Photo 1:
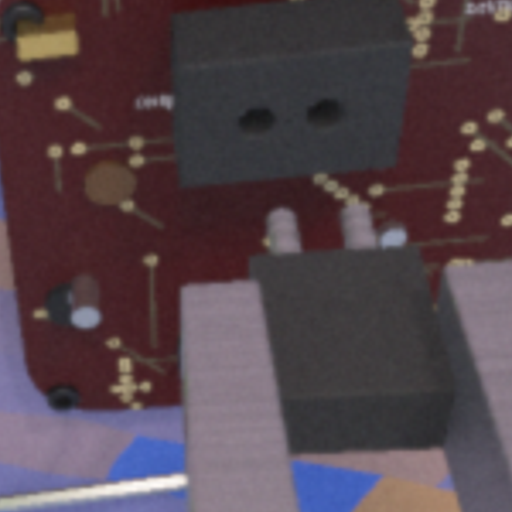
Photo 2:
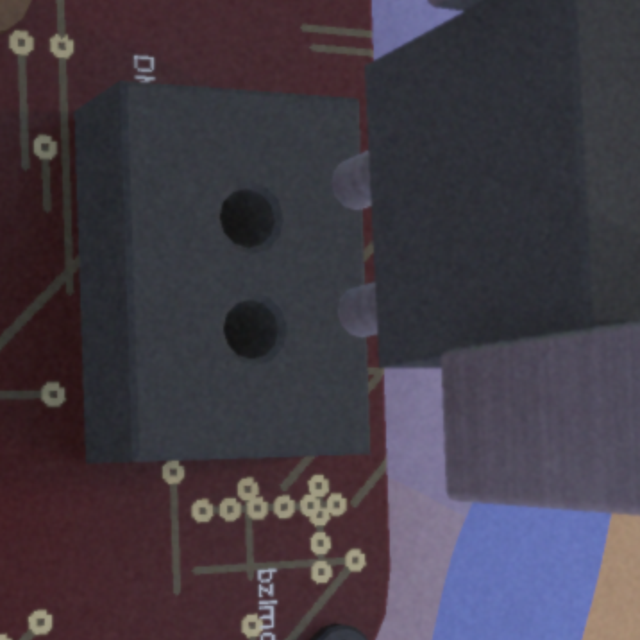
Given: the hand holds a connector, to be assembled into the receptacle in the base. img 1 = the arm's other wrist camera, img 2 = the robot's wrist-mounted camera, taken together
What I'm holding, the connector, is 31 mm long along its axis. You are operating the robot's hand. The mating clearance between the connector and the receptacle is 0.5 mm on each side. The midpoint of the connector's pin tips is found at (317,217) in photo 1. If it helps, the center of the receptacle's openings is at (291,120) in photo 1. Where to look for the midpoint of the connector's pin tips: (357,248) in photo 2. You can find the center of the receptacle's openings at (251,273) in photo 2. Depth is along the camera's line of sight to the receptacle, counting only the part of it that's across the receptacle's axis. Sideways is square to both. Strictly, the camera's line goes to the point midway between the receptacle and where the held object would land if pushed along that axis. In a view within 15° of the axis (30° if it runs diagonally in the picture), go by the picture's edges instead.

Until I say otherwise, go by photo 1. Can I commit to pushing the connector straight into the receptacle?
Yes. It's lined up and straight, so push it straight in.
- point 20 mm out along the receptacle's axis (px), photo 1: (317,229)
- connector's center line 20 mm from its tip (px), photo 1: (342,343)
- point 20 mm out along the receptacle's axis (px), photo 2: (375,238)
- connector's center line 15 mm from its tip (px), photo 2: (480,206)
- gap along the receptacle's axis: 17.8 mm
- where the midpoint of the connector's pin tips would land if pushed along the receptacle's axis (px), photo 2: (249,278)
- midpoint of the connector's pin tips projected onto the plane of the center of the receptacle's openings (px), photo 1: (294,120)
